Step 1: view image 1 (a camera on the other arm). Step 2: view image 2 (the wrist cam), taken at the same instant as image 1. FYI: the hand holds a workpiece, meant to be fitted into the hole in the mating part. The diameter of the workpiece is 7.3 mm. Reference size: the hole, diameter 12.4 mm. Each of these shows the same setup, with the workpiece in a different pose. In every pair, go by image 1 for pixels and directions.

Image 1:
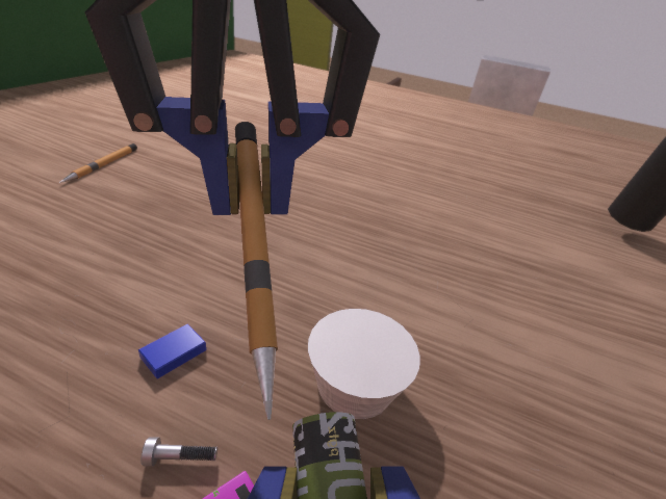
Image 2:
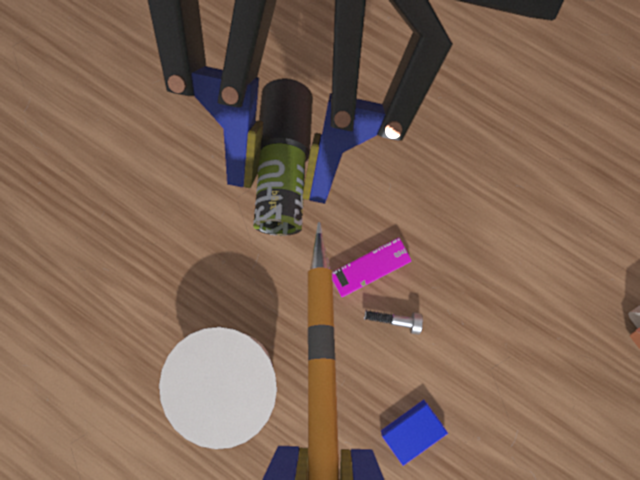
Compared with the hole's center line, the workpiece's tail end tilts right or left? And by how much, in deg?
Left, 3 deg
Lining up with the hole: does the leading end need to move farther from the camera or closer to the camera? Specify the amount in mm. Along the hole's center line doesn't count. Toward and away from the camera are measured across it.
Farther, 7.3 mm

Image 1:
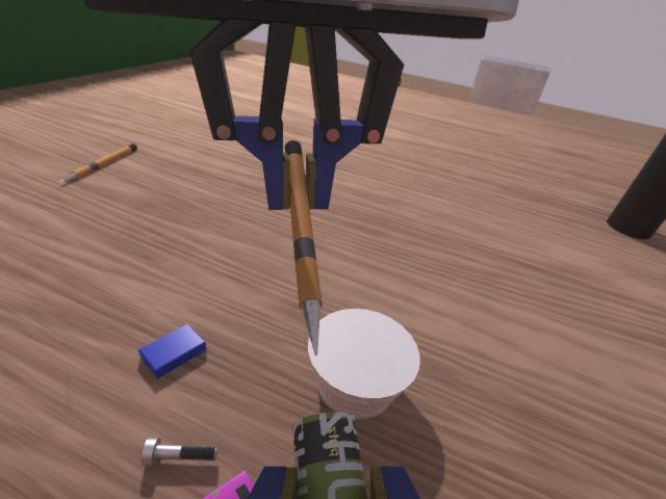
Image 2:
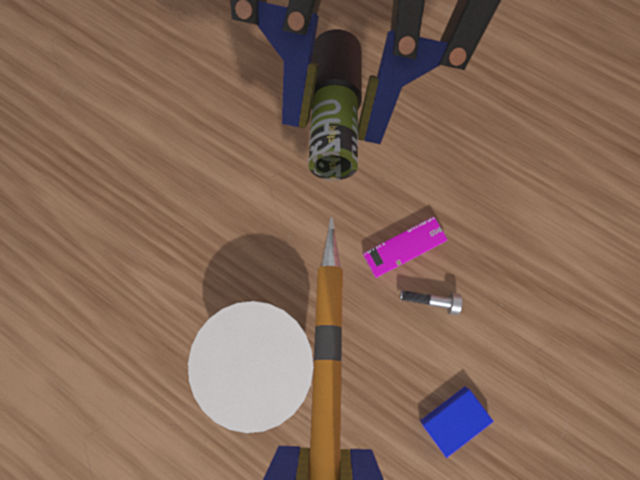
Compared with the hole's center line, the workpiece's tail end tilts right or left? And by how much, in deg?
0 deg
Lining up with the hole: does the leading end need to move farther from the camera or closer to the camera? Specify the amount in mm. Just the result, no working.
0.0 mm

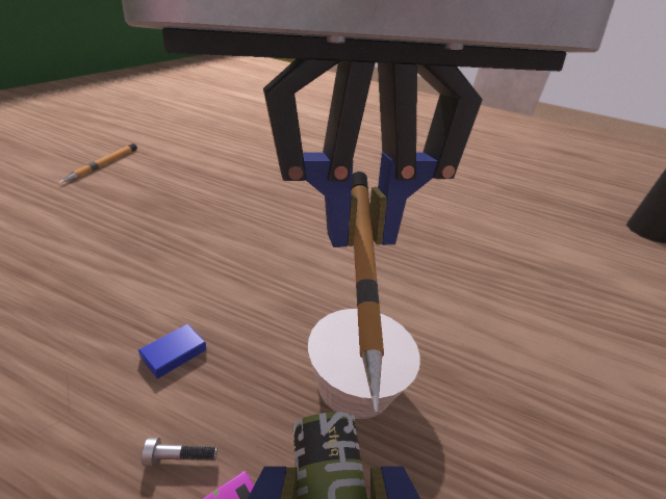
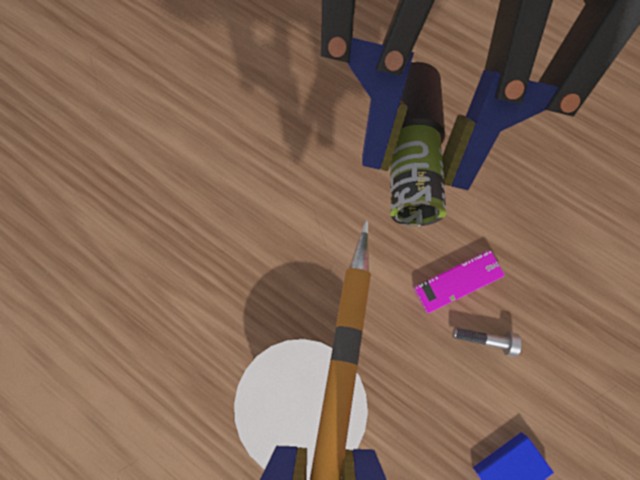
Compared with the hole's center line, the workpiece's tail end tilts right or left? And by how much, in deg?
Right, 7 deg
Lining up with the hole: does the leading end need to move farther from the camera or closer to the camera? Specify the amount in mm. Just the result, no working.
Closer, 5.4 mm

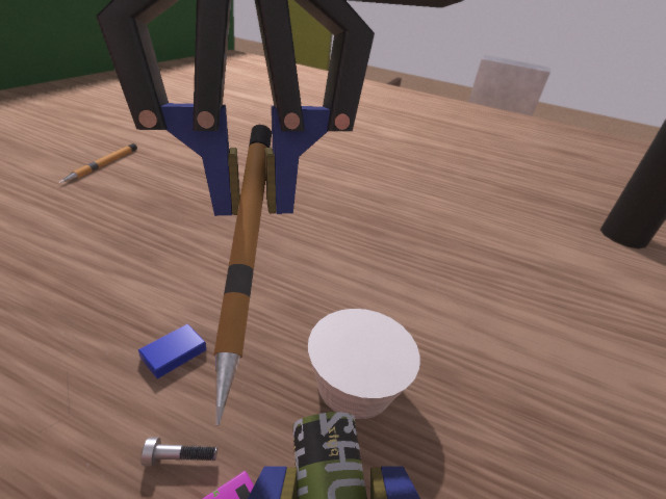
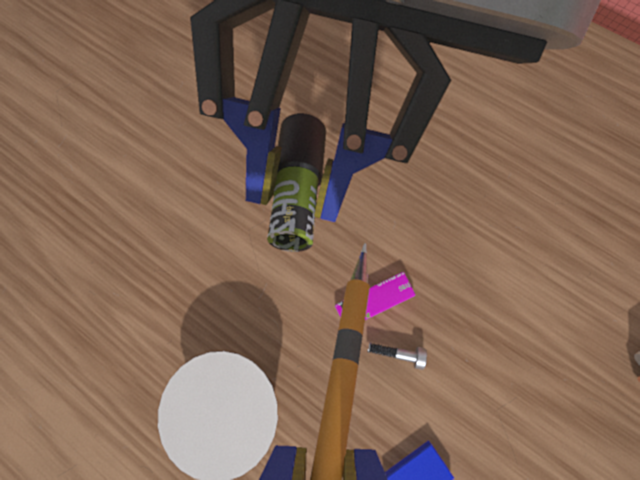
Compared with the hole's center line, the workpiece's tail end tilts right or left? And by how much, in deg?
Right, 8 deg
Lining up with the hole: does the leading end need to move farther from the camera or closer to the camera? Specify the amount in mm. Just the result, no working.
Farther, 3.9 mm

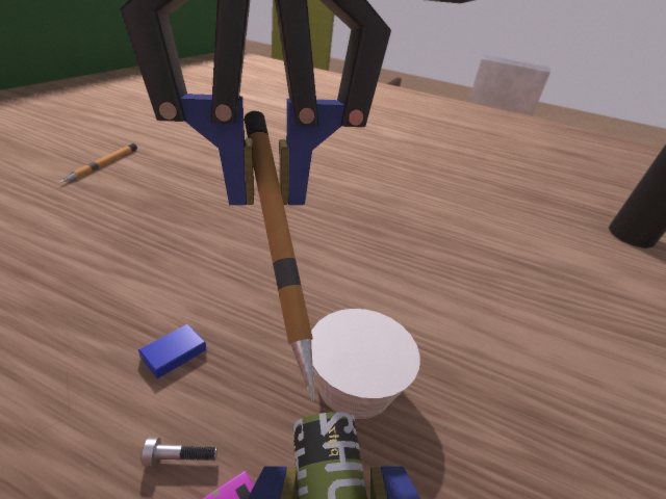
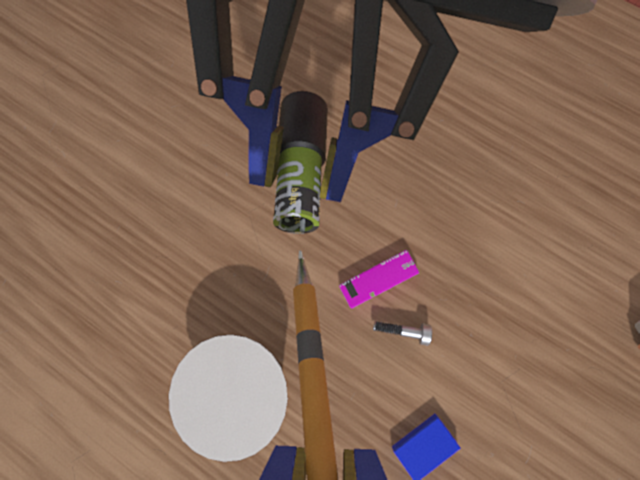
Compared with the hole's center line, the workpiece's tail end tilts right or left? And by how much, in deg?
Left, 6 deg
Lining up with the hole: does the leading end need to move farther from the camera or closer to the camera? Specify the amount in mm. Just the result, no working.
Closer, 5.6 mm

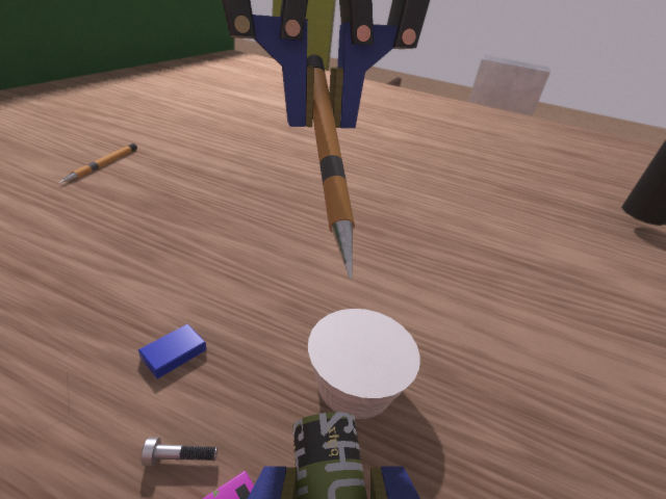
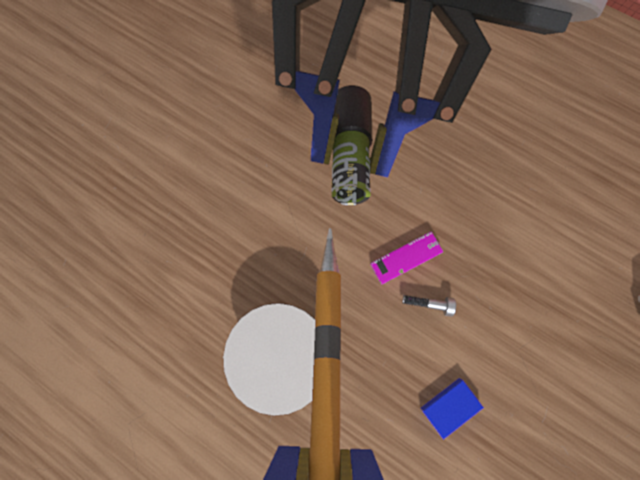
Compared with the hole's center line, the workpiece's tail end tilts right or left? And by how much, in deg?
Right, 1 deg
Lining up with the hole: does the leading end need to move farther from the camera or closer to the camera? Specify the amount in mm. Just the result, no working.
Farther, 21.7 mm
